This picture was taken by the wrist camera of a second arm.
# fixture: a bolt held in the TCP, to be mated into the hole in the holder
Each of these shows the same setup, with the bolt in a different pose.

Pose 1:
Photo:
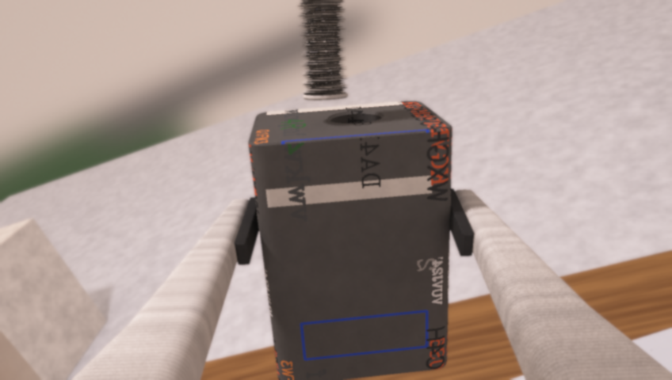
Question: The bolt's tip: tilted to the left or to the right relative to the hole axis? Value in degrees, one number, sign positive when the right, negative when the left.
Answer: -1
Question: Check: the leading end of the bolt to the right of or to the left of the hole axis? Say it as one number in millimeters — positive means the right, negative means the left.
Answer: -6.3
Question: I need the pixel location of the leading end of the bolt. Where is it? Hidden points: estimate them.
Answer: (325, 98)
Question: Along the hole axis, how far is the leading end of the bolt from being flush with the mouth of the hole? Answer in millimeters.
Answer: 5.2 mm

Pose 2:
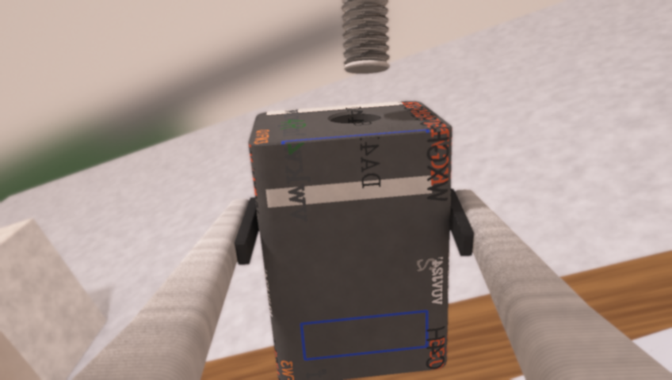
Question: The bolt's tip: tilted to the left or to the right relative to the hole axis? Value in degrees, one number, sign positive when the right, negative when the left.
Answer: 0
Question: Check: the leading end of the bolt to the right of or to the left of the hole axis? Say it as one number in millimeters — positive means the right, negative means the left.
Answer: 2.8
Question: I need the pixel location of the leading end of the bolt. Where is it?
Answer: (366, 69)
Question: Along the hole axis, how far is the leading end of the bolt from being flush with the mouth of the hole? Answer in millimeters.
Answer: 10.5 mm
